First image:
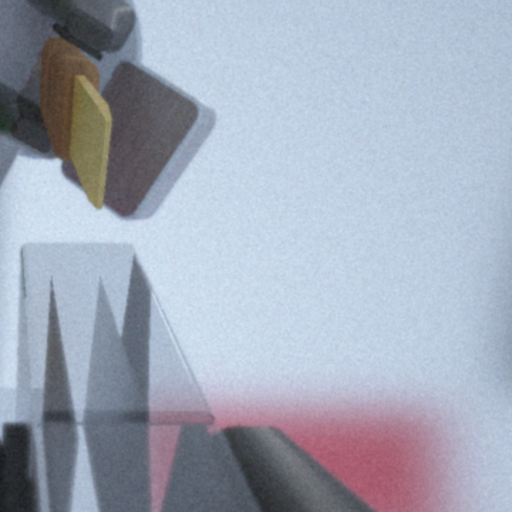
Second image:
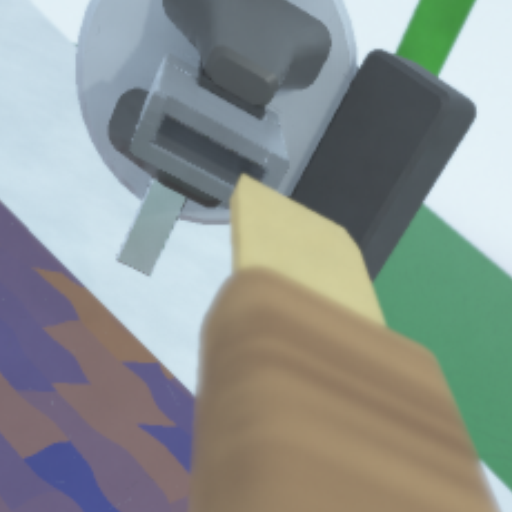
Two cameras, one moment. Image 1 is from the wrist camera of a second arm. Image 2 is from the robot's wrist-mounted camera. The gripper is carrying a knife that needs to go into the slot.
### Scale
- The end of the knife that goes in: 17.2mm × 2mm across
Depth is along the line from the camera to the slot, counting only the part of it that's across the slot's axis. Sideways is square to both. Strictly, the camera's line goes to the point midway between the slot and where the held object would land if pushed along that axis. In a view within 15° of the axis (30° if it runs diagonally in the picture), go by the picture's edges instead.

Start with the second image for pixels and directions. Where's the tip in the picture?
[292, 204]
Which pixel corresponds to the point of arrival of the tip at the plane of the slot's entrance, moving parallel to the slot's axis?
[274, 121]
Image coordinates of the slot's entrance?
[209, 157]
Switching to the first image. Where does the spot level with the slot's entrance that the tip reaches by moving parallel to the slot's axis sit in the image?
[170, 296]
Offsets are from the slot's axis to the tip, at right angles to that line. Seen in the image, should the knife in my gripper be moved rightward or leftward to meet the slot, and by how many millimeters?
Leftward, 13 mm
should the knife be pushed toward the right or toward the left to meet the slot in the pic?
toward the left
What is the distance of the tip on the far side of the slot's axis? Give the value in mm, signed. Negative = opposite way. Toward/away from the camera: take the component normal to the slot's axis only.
-3
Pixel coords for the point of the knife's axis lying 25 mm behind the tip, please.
[86, 134]
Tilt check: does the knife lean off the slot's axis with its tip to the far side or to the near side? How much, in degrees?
0°
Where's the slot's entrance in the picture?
[67, 353]
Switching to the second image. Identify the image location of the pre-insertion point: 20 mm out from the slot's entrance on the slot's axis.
[208, 188]
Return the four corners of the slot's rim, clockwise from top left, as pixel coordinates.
[164, 115], [266, 171], [253, 197], [152, 143]
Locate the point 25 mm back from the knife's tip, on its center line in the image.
[304, 272]
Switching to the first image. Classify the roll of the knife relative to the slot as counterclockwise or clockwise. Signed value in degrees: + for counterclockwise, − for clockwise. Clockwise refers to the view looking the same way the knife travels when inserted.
0
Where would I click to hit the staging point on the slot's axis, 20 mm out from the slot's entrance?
[54, 277]
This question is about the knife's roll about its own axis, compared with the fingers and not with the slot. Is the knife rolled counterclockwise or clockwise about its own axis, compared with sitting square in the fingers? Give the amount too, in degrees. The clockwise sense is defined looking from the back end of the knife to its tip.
28° clockwise
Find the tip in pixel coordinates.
[104, 167]
